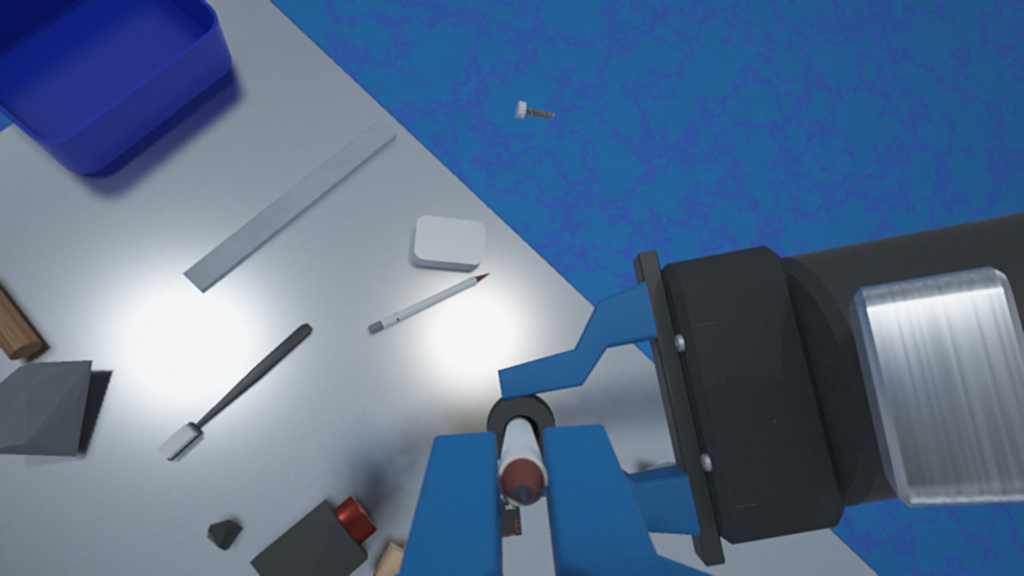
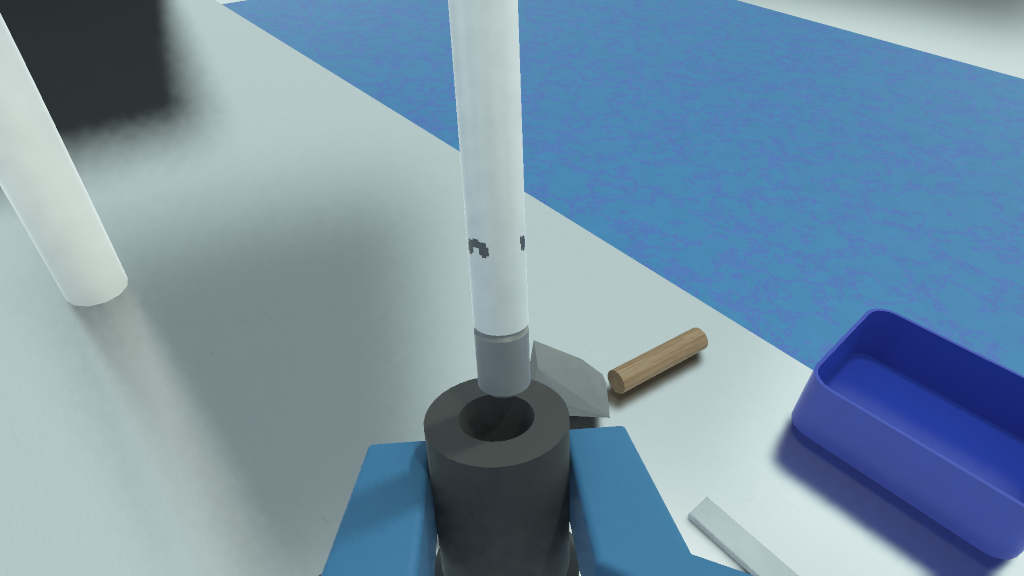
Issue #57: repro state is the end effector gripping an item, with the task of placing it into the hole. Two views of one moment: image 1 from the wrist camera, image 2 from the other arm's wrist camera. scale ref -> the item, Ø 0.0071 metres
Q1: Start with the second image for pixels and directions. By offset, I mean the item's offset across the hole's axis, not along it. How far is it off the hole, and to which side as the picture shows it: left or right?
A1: 1.4 mm to the right
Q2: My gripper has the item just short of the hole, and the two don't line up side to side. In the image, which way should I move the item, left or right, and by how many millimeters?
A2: Left, 1.4 mm
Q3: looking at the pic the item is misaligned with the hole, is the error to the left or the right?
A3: to the right
